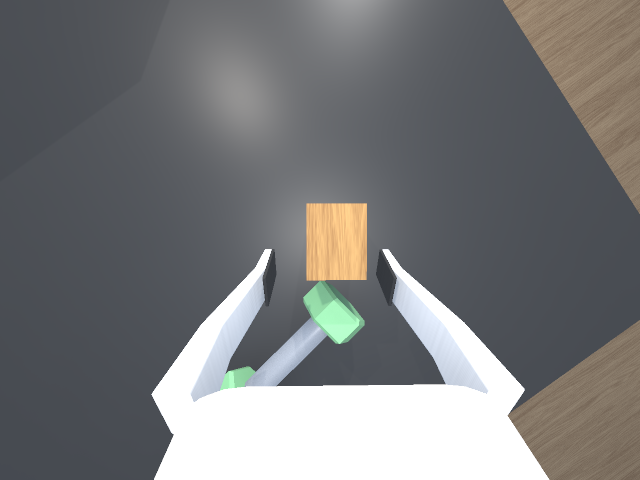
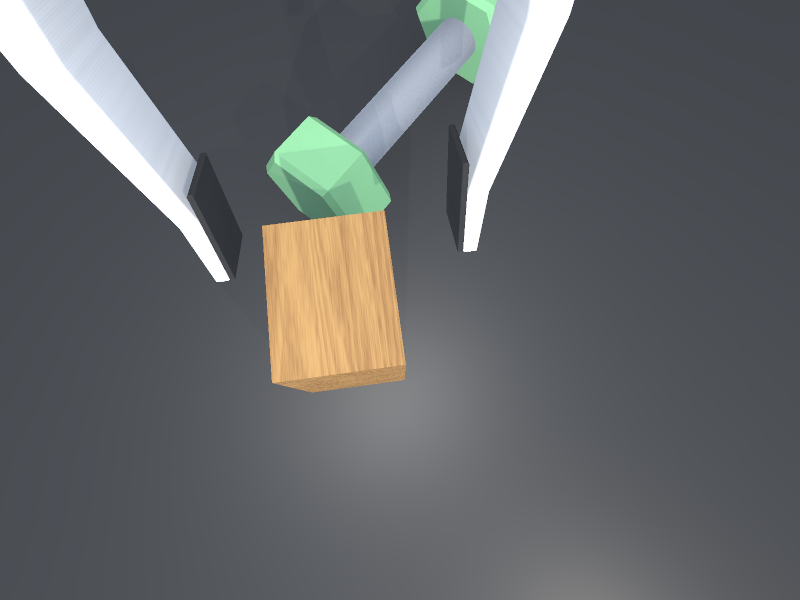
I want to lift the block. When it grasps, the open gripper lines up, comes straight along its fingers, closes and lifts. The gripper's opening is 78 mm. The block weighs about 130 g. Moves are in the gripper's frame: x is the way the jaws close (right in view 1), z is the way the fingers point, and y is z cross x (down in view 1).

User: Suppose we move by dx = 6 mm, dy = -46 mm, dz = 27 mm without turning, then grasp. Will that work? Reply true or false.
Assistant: false
